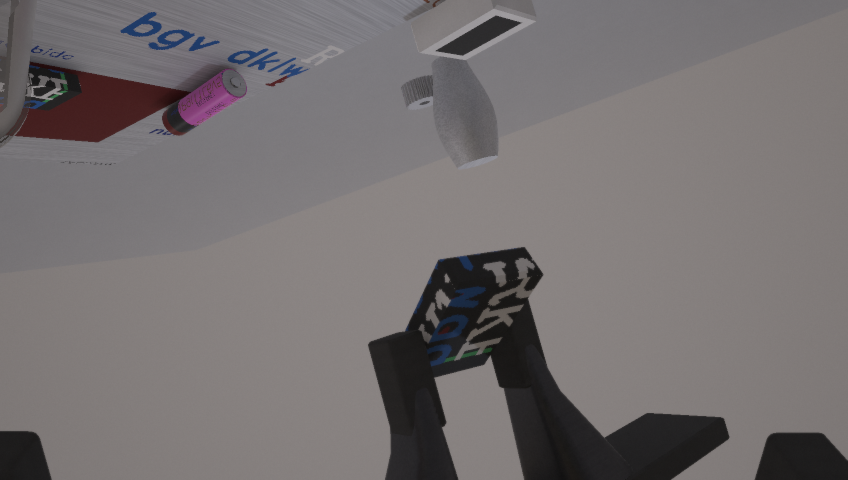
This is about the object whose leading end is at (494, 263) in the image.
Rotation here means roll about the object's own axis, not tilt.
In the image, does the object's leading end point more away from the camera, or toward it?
toward

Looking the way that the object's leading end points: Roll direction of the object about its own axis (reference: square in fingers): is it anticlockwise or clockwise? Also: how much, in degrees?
anticlockwise, 7°
